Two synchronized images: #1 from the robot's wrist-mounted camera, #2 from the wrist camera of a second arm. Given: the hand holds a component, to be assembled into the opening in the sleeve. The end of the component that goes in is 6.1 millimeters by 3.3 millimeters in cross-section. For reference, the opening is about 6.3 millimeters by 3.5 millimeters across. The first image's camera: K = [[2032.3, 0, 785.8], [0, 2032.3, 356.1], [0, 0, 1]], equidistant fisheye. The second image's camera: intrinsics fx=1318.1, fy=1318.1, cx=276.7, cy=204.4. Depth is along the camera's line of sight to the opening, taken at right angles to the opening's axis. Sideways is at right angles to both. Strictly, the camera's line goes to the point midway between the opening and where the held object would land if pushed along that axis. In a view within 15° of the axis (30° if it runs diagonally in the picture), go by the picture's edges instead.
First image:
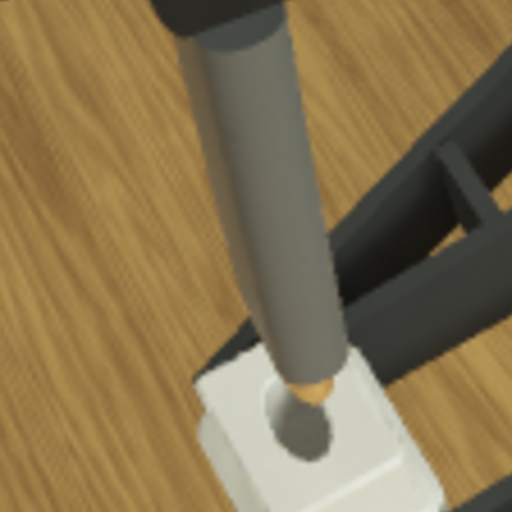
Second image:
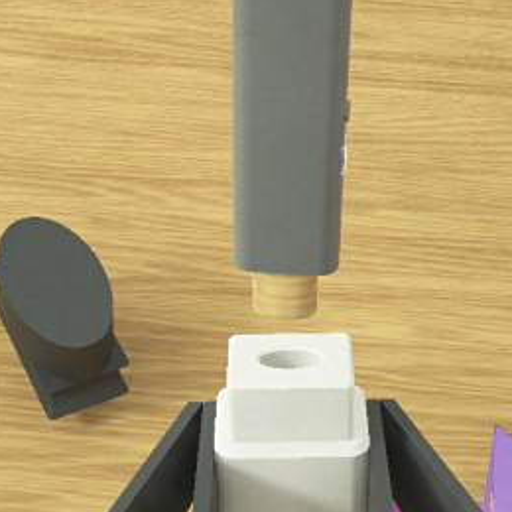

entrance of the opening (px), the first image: (296, 417)
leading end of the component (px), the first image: (303, 364)
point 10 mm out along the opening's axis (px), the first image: (263, 347)
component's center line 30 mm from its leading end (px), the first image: (232, 48)
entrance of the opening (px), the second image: (290, 357)
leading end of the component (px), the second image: (285, 310)
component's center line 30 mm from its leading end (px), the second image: (291, 20)
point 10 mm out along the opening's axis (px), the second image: (288, 269)
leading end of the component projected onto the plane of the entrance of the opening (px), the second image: (286, 367)
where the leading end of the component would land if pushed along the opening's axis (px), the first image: (323, 409)
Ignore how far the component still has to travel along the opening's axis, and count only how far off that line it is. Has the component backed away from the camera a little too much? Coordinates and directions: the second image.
No
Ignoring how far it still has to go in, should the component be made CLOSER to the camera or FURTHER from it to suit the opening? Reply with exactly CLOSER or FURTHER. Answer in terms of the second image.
FURTHER
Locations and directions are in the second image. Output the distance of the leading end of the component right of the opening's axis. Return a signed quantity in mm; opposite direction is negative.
-0.4
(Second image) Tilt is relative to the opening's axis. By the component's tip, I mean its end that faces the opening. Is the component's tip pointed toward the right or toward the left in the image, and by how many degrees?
Toward the left, 2°
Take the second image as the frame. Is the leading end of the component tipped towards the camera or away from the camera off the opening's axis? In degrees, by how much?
away, 5°
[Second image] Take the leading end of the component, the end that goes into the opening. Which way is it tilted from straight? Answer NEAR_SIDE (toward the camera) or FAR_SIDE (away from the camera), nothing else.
FAR_SIDE
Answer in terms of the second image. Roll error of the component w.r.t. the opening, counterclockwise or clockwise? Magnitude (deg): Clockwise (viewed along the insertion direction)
clockwise, 5°
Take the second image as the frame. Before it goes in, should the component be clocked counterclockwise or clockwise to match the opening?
counterclockwise
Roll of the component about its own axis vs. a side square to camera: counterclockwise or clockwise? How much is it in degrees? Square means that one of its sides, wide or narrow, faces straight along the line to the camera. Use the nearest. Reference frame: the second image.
clockwise, 4°
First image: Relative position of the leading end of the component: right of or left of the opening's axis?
right
